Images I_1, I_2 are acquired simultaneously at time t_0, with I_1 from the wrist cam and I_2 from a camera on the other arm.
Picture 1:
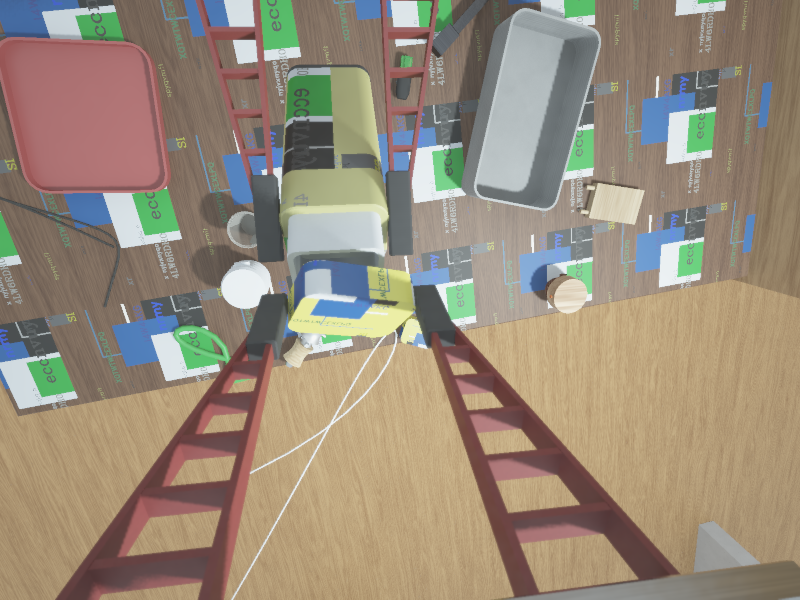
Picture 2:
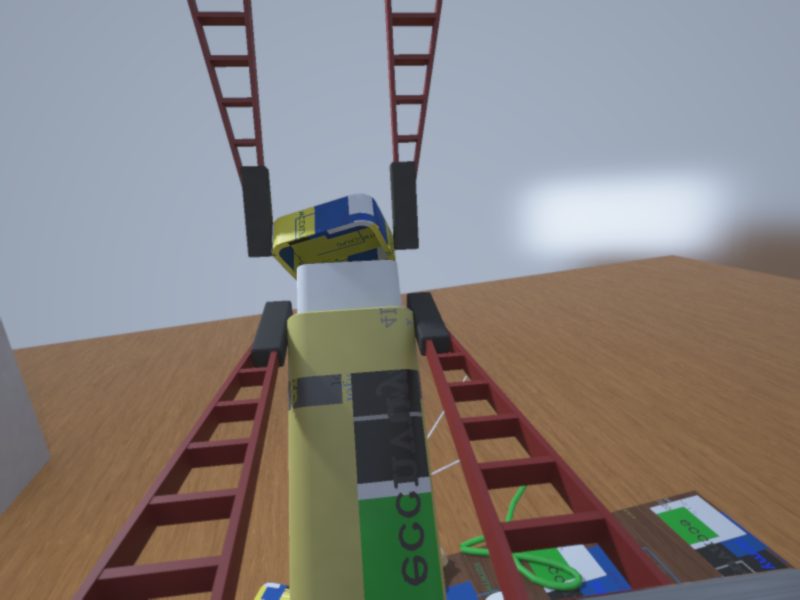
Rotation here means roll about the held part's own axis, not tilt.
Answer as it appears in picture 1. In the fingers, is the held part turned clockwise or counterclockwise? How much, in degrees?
clockwise, 21 degrees
